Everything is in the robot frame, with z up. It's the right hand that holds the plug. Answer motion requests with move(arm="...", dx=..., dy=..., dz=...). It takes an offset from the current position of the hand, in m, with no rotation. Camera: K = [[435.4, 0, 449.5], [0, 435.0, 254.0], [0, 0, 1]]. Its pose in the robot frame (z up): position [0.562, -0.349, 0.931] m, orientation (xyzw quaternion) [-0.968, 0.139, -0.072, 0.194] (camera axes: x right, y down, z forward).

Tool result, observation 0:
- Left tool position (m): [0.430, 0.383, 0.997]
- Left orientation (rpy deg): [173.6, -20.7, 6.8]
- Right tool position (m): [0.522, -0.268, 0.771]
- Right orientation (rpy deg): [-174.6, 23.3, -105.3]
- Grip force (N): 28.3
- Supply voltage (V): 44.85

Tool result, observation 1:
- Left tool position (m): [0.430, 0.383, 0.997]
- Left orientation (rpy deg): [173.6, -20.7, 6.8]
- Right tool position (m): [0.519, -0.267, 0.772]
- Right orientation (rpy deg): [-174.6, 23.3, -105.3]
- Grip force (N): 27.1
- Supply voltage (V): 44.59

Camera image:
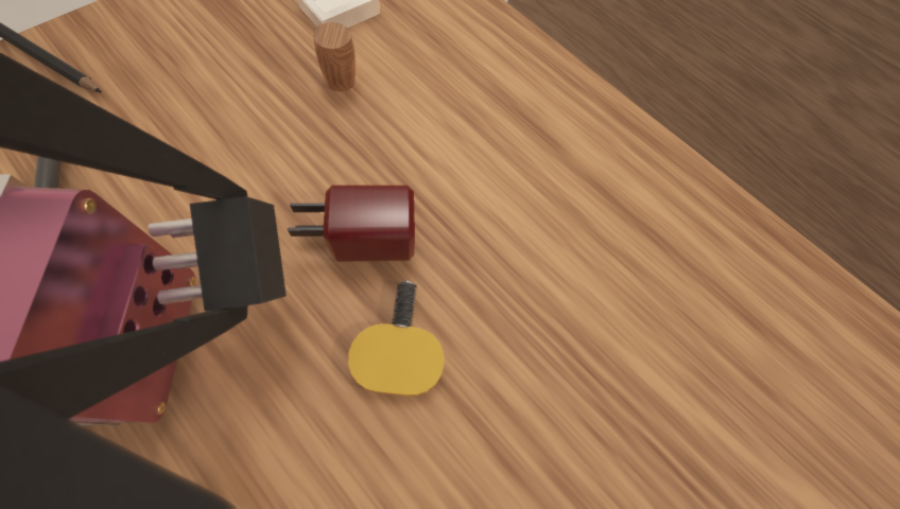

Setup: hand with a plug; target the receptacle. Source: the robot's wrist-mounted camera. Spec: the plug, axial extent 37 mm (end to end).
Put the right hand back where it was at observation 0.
move(arm="right", dx=0.003, dy=-0.001, dz=-0.001)

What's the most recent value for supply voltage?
44.59 V

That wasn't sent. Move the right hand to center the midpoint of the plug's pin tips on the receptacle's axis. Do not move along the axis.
move(arm="right", dx=-0.004, dy=-0.013, dz=-0.004)
